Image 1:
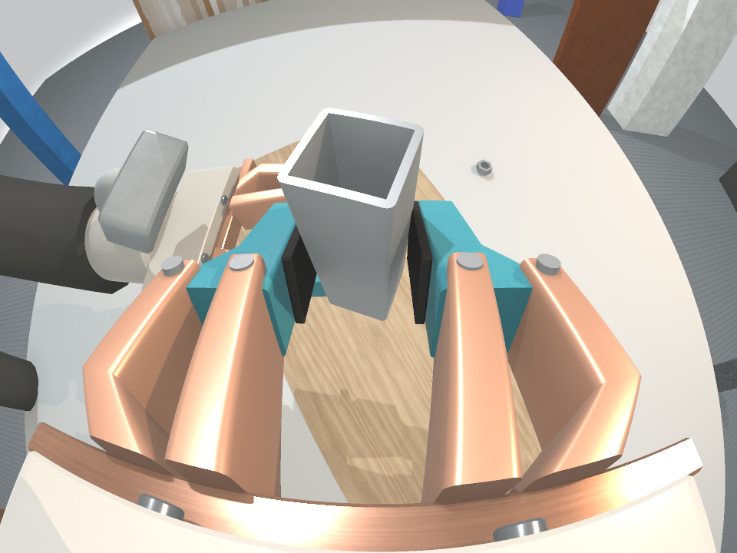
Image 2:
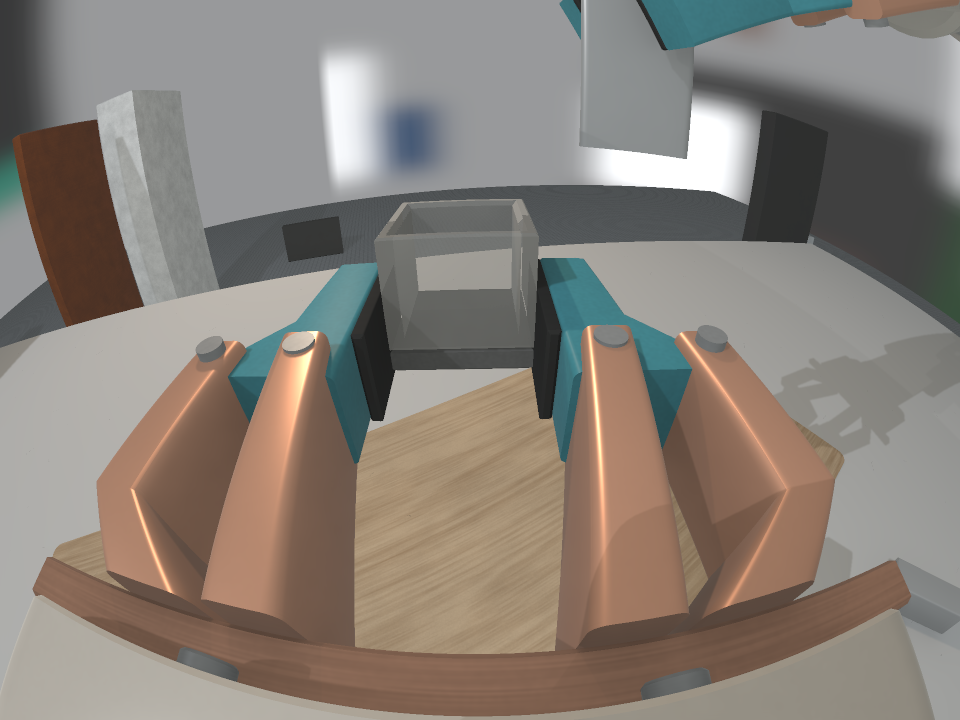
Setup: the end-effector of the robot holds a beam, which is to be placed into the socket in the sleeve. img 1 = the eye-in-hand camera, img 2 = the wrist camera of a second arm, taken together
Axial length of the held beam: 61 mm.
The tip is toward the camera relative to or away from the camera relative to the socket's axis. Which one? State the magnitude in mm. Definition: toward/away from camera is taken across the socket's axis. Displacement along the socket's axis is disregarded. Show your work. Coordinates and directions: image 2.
Image 2: tip at [630, 147], socket at [459, 214]
Image 1: tip at [366, 284], socket at [356, 219]
Let g be the gap along the axis, d the offset away from image 2's camera, and s the offset to the right in image 2
s ≈ 32.3 mm
In image 2 it looks 13.8 mm out along the axis: 0.97 g + 0.24 d - 0.05 s = 13.8
In image 1 it looks 0.8 mm across the axis (right is positive): 0.94 d - 0.35 s = 0.8
Solving: g = 12.7 mm, d = 12.9 mm
So: away, 12.9 mm
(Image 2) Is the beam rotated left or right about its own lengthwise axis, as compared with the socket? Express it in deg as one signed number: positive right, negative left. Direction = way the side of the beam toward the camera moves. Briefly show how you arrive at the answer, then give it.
Across its tip, its midline runs from [580, 142] to [678, 154]
Matched to the socket, that would run from [581, 143] to [674, 152]
So it's rolled about 15° left
So: -15
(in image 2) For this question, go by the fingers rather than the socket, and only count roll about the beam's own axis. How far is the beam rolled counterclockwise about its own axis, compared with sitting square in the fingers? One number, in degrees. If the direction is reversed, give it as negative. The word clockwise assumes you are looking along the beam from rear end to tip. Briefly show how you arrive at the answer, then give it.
Across its tip, its midline runs from [580, 142] to [678, 154]
Square in the fingers, that would run from [582, 144] to [673, 152]
So it's rolled about 19° clockwise
So: -19
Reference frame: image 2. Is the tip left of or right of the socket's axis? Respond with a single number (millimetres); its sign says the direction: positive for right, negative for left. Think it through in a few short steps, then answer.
Tip at [630, 147], socket at [459, 214]
Gap along the axis ≈ 12.9 mm
Pushed straight in, it lands at [625, 207]
Its miss has a component of 167.0 px right
Scale that way ≈ 5.17 px/mm
Offset = 167.0 / 5.17 = 32.3 mm
So: +32.3
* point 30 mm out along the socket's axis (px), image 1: [351, 170]
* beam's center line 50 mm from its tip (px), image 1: [357, 188]
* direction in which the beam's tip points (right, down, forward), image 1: [0.03, 0.40, 0.92]
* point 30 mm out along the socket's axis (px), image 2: [453, 51]
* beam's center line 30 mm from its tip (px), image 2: [634, 5]
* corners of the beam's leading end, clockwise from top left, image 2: [581, 139], [670, 149], [688, 159], [578, 146]
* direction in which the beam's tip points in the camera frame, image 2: [0.02, 0.83, 0.56]
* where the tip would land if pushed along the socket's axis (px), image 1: [367, 297]
